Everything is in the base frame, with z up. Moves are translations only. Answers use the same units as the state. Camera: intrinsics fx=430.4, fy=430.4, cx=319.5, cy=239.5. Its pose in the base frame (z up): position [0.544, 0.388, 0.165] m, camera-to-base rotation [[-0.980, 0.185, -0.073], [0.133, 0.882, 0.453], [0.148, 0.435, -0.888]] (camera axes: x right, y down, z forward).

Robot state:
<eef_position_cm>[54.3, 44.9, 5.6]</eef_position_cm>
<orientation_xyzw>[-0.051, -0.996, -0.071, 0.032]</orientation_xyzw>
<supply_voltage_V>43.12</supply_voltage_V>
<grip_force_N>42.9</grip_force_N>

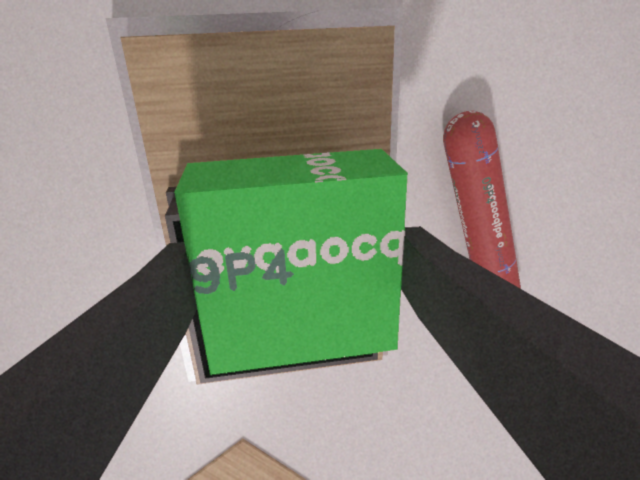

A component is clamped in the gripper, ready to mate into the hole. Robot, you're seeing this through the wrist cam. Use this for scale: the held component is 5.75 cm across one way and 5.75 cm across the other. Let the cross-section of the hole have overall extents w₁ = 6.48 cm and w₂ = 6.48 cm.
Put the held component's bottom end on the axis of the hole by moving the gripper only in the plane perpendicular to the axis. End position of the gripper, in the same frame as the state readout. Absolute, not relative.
[54.9, 47.0, 5.6]
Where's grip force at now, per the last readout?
42.9 N
